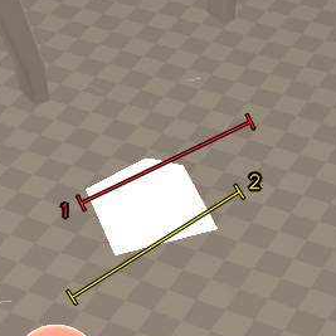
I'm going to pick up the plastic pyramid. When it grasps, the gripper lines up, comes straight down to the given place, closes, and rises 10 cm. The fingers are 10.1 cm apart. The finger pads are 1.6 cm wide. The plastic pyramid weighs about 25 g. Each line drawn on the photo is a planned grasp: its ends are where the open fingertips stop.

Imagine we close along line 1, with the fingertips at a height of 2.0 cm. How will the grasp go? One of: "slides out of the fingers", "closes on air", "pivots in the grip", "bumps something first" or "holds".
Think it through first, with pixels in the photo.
Open fingertips: (81, 203) and (250, 121)
Way in: clear.
The fingers overlap it by 1.0 cm from their tips.
They meet a corner or a slope.
That's too steep for friction to hold.
Answer: slides out of the fingers
